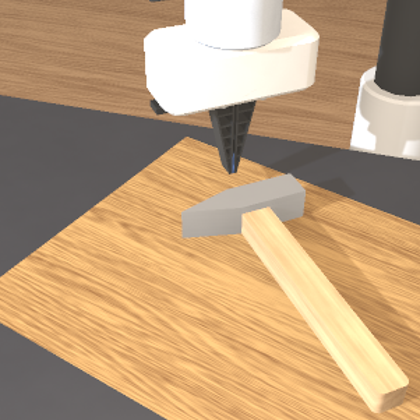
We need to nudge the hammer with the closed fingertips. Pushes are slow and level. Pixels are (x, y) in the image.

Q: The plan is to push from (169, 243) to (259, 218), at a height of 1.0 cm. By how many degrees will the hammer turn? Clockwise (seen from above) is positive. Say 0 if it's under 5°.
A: 0
